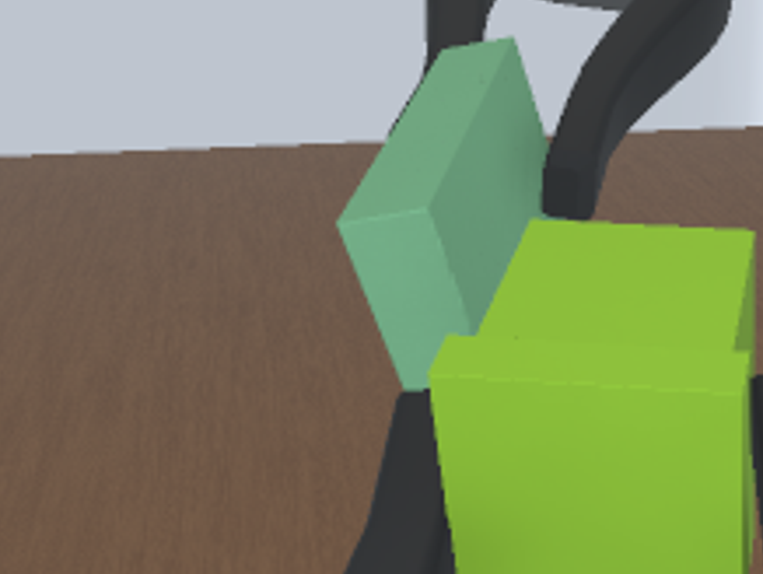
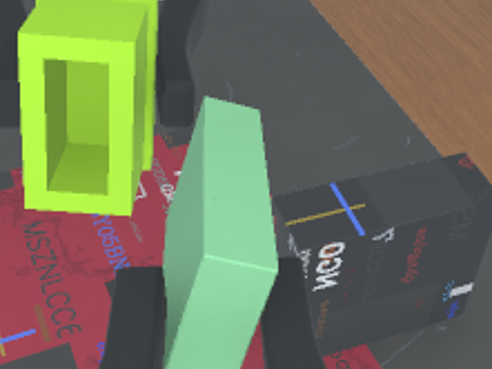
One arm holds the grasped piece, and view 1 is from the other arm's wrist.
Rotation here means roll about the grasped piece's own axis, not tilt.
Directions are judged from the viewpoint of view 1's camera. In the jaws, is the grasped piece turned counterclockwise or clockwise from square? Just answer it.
counterclockwise

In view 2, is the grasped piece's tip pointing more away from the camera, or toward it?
away

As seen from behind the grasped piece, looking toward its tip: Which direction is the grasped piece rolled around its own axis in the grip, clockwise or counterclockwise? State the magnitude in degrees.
clockwise, 19°
